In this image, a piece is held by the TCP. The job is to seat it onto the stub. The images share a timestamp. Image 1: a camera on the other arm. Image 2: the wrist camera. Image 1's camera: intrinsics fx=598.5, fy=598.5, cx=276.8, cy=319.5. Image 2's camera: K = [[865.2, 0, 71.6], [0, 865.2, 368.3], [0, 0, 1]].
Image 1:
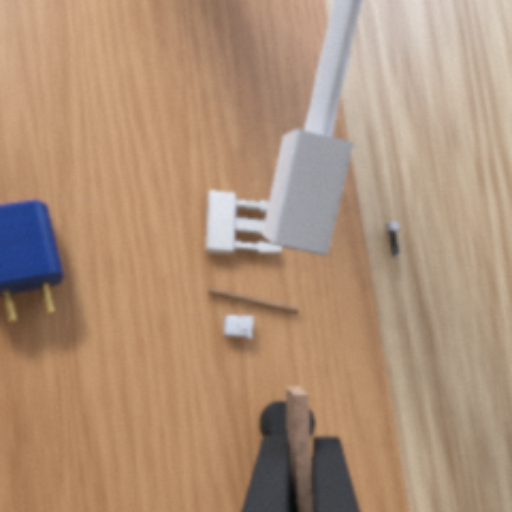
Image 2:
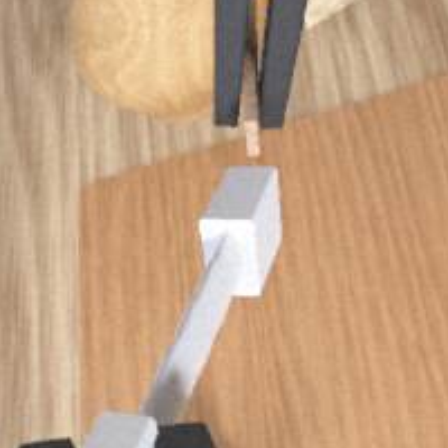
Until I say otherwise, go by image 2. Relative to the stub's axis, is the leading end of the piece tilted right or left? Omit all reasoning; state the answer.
Right

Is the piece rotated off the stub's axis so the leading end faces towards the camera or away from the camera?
Away

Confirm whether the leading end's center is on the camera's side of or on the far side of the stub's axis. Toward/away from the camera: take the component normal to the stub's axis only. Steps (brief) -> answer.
Image 2: leading end at (254, 203), stub at (252, 138)
Image 1: leading end at (292, 245), stub at (296, 390)
Let g be the gap along the axis, d the offset away from image 2's camera, and s the offset to the right in image 2
s ≈ 0.2 mm
In image 2 it looks 10.8 mm out along the axis: 0.6 g + 0.8 d = 10.8
In image 1 it looks 22.8 mm out along the axis: 0.99 g + 0.17 d - 0.02 s = 22.8
Solving: g = 23.8 mm, d = -4.3 mm
So: Camera's side
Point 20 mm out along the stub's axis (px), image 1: (292, 271)
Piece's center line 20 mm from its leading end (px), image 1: (321, 116)
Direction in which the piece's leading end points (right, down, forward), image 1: [-0.22, 0.96, 0.20]
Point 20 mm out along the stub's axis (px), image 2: (253, 208)
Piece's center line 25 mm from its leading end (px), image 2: (216, 289)
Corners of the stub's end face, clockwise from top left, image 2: (243, 122), (256, 120), (260, 154), (248, 156)
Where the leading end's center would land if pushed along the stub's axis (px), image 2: (253, 119)
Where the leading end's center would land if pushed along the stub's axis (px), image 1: (298, 395)

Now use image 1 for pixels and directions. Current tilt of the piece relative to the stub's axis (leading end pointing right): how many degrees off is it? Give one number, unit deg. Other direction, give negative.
-15

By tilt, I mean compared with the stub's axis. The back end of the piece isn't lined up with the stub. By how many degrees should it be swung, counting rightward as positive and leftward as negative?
-15°

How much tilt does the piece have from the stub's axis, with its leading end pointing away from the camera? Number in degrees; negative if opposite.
8
